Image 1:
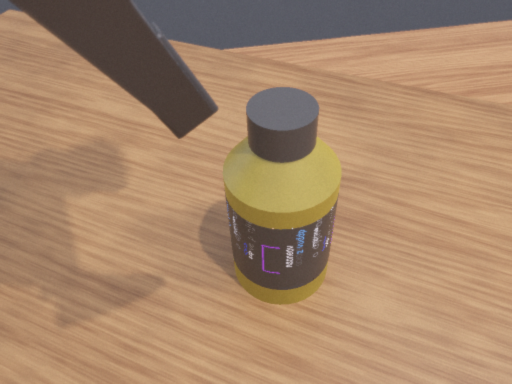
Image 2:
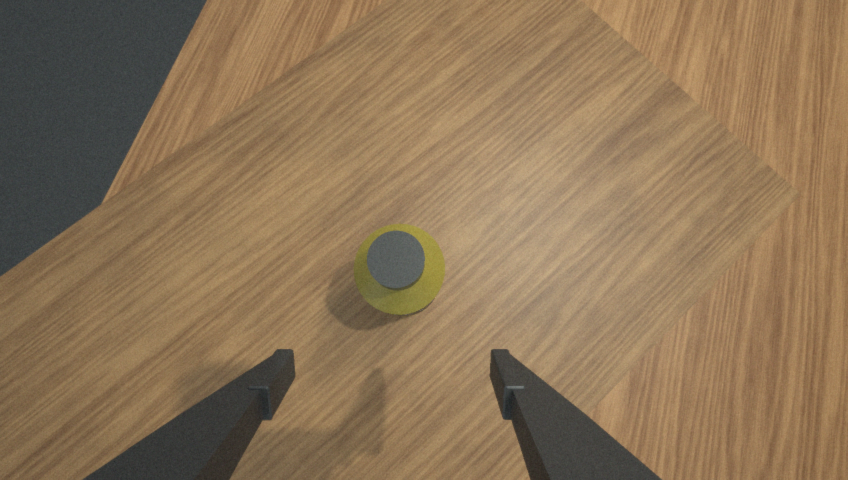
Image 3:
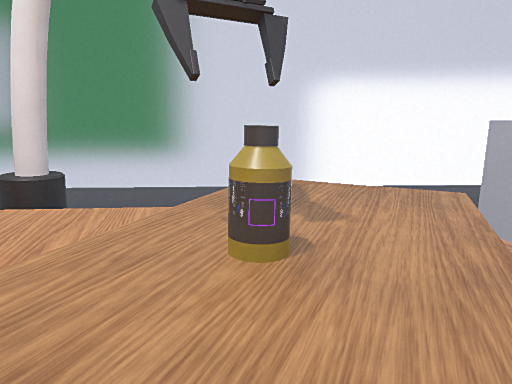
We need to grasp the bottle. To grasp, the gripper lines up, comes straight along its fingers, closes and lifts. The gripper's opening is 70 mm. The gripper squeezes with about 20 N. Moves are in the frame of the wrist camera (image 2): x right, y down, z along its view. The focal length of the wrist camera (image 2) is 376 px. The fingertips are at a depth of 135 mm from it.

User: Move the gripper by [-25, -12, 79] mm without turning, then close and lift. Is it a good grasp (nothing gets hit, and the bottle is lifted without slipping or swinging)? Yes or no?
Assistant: No

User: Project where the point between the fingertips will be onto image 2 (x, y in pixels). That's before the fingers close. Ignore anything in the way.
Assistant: [360, 296]

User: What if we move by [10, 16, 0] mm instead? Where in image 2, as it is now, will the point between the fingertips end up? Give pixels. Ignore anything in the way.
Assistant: [421, 407]

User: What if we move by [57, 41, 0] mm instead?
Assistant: [551, 478]

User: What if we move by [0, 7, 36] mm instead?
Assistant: [398, 352]

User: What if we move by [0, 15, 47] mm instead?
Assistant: [400, 363]
